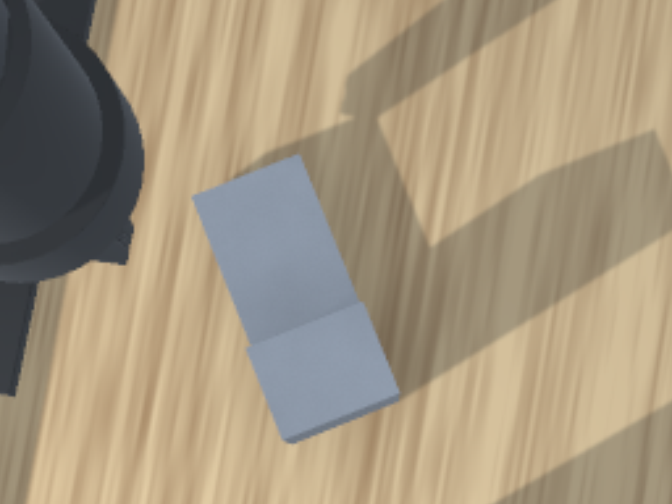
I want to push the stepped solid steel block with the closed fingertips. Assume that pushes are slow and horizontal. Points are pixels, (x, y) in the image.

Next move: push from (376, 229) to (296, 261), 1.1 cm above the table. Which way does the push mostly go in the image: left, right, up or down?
left

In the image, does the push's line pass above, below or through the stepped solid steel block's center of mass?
Above it

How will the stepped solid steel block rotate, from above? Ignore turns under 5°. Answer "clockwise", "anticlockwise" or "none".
anticlockwise
